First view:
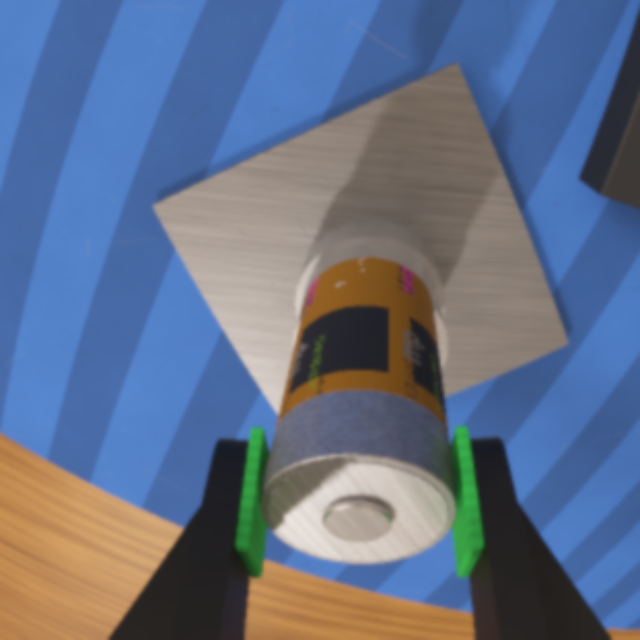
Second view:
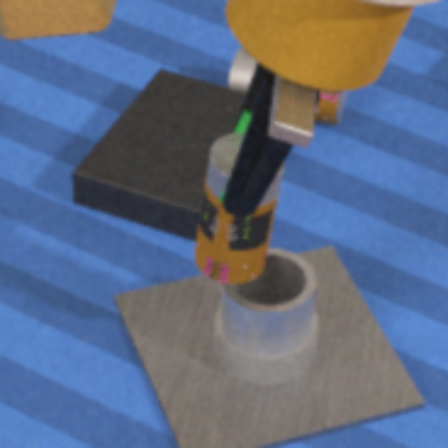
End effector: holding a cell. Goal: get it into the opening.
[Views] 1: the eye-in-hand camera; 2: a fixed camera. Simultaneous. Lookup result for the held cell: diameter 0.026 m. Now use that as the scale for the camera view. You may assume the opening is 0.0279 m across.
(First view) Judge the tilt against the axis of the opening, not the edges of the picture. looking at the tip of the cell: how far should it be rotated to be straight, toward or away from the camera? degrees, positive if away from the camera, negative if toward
+6°
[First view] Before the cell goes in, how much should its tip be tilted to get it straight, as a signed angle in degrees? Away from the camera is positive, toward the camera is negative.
+6°
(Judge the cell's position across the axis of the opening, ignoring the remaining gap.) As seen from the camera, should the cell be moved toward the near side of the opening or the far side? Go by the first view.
far
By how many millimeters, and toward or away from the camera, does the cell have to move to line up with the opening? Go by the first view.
14.7 mm away from the camera.
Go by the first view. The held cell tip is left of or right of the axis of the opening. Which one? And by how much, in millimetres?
Left, 0.4 mm
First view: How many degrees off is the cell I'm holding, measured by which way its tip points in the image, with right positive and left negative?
2°
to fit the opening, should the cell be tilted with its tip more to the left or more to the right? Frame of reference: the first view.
left
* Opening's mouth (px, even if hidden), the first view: [370, 350]
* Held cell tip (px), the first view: [368, 312]
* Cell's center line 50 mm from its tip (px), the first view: [357, 518]
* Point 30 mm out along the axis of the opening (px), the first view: [370, 435]
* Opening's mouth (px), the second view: [268, 279]
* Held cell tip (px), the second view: [229, 259]
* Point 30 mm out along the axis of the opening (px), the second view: [271, 217]
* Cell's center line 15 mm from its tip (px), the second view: [234, 229]
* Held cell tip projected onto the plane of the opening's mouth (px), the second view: [229, 277]
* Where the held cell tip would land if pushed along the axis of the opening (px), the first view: [368, 293]
